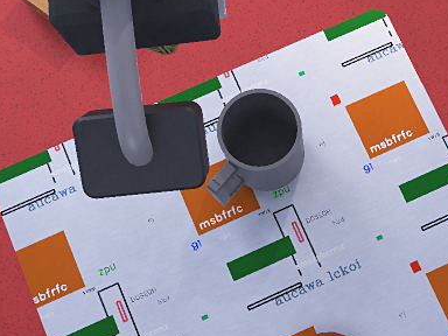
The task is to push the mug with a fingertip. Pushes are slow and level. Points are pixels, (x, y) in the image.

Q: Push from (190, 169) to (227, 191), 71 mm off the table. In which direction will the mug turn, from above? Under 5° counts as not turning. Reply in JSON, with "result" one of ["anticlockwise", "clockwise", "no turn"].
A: {"result": "anticlockwise"}

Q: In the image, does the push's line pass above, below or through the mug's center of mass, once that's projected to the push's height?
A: Below it

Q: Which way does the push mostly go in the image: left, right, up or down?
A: right
